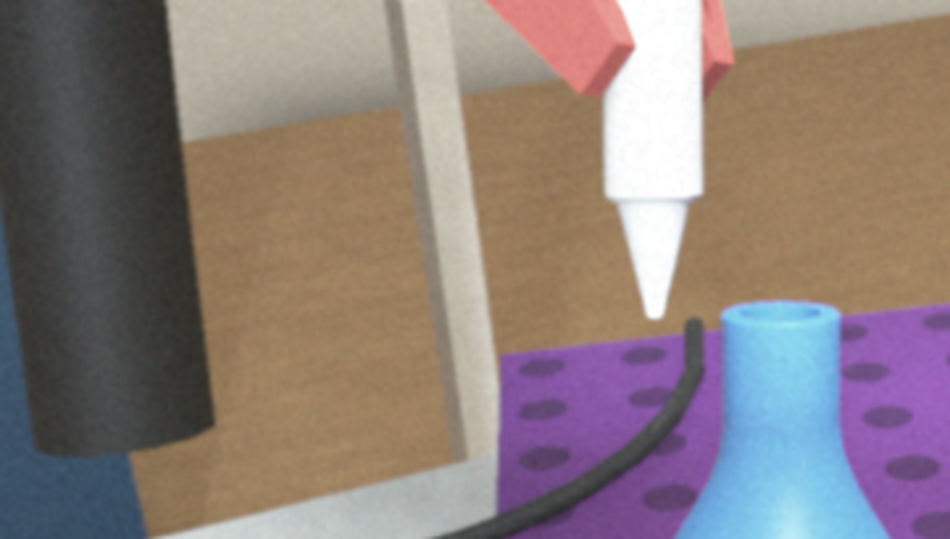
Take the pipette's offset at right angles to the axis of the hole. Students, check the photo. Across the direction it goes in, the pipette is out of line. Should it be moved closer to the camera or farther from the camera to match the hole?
Farther
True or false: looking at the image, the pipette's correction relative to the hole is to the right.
True
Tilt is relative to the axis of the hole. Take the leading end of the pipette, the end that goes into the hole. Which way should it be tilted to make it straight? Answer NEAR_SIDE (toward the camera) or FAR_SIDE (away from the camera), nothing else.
FAR_SIDE
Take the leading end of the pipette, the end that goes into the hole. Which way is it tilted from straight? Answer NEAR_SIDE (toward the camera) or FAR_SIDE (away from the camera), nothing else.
NEAR_SIDE
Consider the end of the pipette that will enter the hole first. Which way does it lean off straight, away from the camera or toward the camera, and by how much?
Toward the camera, 5°
